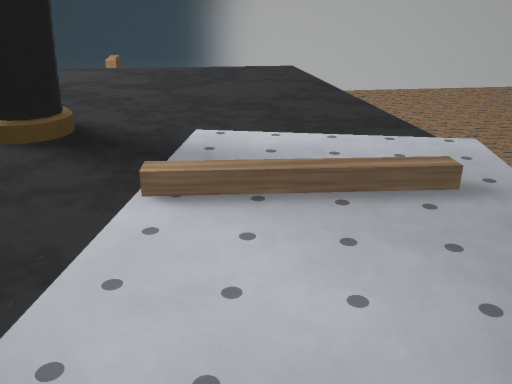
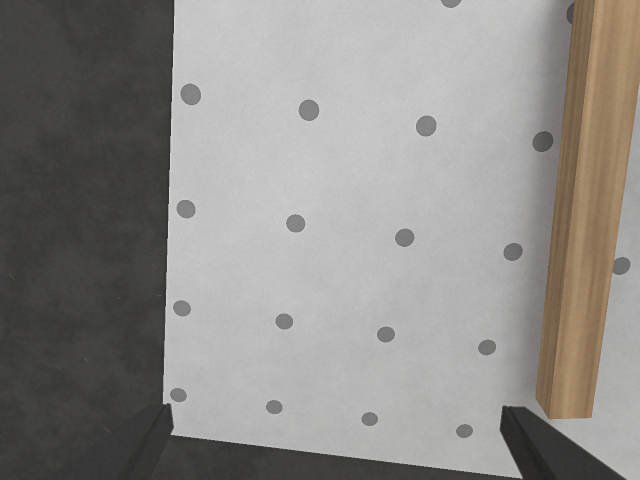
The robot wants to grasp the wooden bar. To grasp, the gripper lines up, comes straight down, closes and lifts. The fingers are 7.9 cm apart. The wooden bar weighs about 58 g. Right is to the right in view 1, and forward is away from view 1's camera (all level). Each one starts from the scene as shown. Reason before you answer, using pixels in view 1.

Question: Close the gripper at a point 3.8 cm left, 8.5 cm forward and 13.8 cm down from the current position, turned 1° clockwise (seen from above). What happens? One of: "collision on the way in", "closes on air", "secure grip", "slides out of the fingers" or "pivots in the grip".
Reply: Open fingertips: (277, 179) and (283, 226)
Their height above the table: 0.5 cm
Way in: a finger hits the wooden bar at (272, 163).
Answer: collision on the way in

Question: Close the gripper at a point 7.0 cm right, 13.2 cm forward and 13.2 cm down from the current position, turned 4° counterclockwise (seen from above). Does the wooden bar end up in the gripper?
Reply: Open fingertips: (400, 153) and (445, 188)
Their height above the table: 1.2 cm
Way in: clear.
The fingers overlap it by 0.7 cm from their tips.
Width at the pads: 2.2 cm
Once gripped, the pads press on it head-on.
Weight: about 58 g
Center of mass: (302, 175), 9.0 cm horizontally from the middle of where it's gripped
The pads can hold that.
Answer: Yes.

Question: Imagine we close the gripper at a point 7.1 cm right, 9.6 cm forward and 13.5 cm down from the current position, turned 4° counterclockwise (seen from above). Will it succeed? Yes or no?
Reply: Open fingertips: (415, 171) and (468, 215)
Their height above the table: 0.8 cm
Way in: a finger hits the wooden bar at (412, 159).
Answer: No

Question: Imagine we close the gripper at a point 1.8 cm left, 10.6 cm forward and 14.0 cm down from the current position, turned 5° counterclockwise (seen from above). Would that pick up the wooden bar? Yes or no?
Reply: Open fingertips: (295, 172) and (320, 214)
Their height above the table: 0.3 cm
Way in: clear.
The fingers overlap it by 1.5 cm from their tips.
Width at the pads: 2.2 cm
Once gripped, the pads press on it head-on.
Weight: about 58 g
Center of mass: (302, 175), 0.1 cm horizontally from the middle of where it's gripped
The pads can hold that.
Answer: Yes
